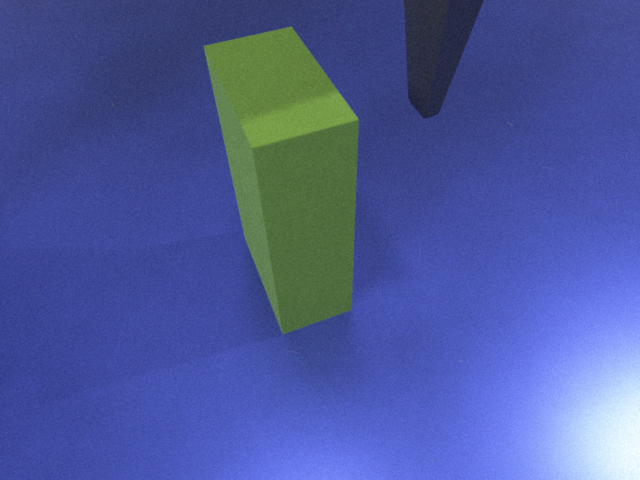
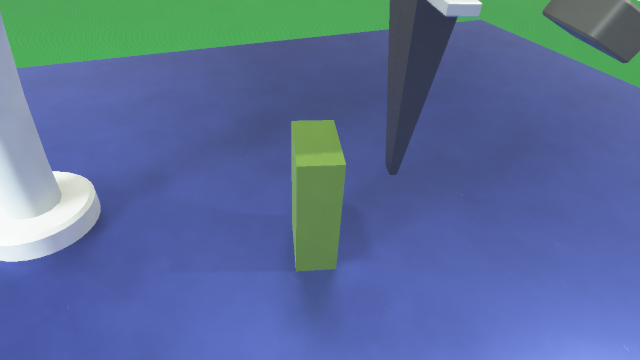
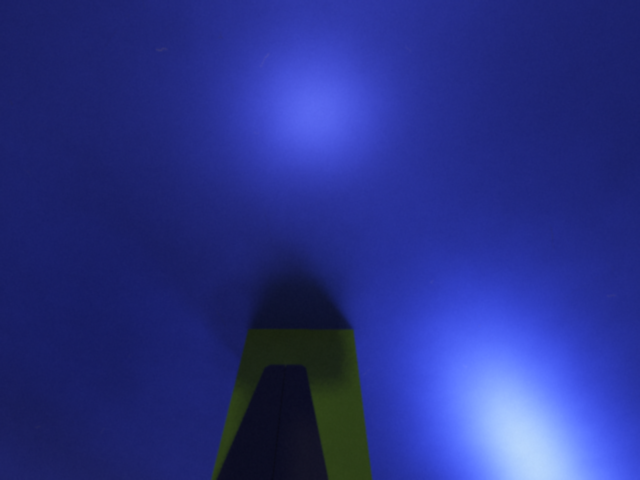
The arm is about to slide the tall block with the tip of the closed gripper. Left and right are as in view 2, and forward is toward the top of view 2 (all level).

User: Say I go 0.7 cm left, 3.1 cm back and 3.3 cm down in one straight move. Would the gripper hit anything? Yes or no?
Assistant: No
